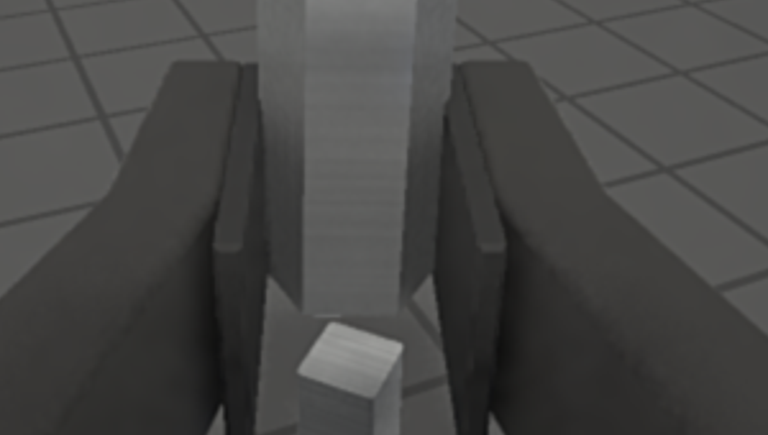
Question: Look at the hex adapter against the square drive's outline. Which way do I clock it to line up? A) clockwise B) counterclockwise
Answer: A
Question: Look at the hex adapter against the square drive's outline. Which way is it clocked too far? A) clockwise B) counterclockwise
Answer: B
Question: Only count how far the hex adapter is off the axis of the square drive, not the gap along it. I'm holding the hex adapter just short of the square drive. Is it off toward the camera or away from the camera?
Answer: It's off away from the camera.
